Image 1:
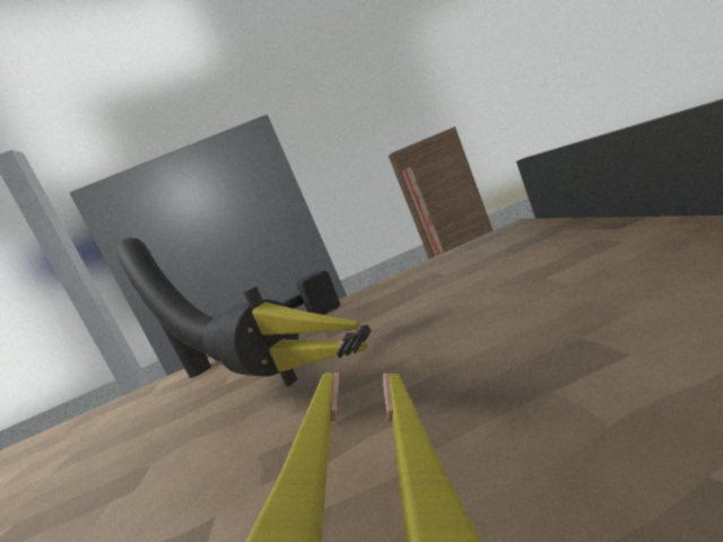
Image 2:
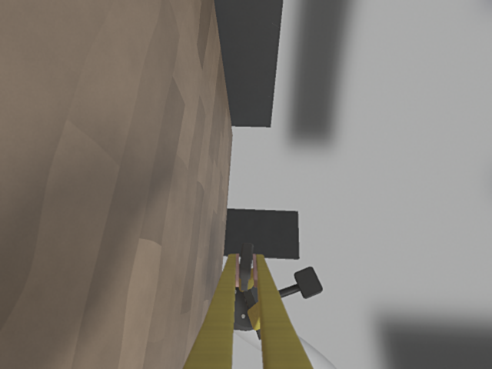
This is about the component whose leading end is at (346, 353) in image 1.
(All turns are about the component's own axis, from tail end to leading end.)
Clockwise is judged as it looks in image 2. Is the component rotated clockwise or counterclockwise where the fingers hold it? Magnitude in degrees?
7° clockwise

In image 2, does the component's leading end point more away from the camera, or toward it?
away
